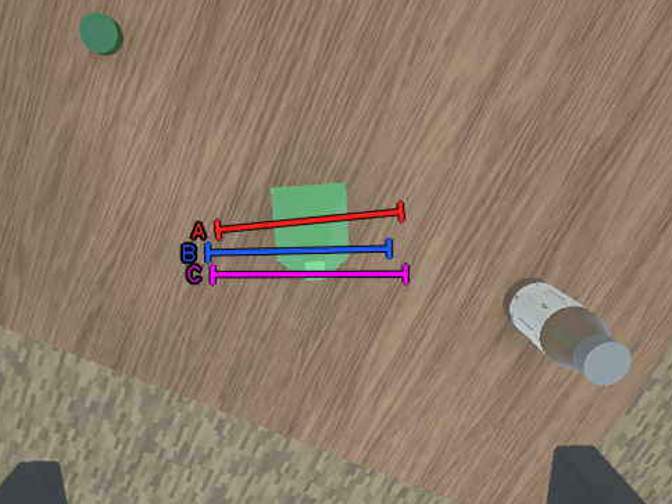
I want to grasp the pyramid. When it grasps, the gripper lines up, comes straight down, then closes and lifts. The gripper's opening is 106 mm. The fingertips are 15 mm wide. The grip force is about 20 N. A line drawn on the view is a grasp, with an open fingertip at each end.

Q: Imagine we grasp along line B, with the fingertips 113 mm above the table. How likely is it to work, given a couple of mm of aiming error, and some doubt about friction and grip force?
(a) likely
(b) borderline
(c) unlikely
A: a
